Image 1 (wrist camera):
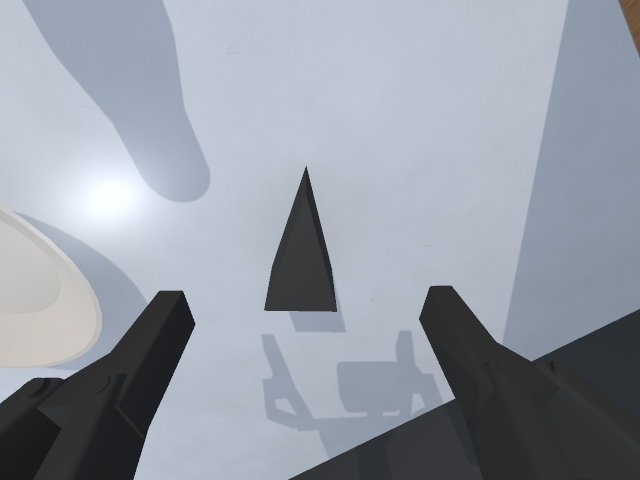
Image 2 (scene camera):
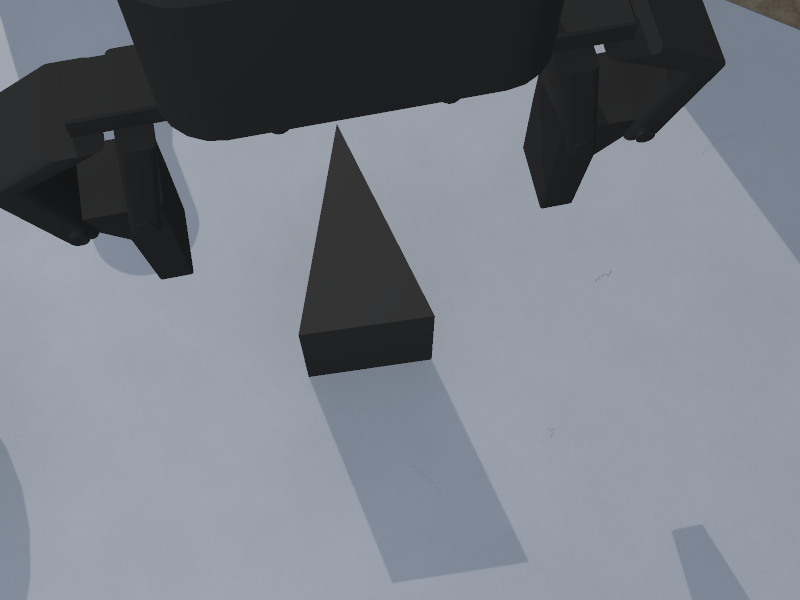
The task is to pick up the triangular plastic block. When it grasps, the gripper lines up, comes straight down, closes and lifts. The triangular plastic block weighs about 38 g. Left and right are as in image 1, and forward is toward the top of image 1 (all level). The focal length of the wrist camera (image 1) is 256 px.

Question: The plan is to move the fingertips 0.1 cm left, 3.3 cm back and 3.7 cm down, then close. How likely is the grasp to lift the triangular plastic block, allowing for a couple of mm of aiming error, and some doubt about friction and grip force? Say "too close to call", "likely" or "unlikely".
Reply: too close to call

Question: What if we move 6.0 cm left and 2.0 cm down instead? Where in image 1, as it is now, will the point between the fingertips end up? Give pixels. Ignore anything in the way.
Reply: (175, 276)
